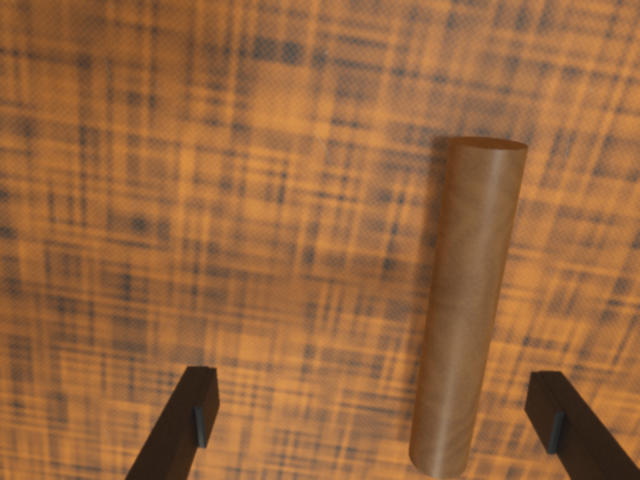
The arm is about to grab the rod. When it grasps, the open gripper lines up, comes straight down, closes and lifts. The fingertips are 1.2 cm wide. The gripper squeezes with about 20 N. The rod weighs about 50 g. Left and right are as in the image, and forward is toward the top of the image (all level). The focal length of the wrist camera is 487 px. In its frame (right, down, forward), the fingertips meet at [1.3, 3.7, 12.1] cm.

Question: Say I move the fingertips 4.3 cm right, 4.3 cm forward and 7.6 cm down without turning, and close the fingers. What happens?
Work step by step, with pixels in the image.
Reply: Open fingertips: [373, 155] and [586, 155]
Their height above the table: 1.5 cm
Way in: clear.
The fingers overlap it by 1.2 cm from their tips.
Width at the pads: 2.6 cm
Once gripped, the pads press on it about 5° from head-on.
Weight: about 50 g
Center of mass: [459, 320], 7.0 cm horizontally from the middle of where it's gripped
The pads can hold that.
Answer: It's held firmly, and lifts cleanly.

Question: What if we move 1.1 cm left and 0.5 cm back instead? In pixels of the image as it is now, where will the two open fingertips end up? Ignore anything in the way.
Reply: [178, 402] and [480, 407]

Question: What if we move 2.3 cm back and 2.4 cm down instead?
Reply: [241, 397] and [486, 400]
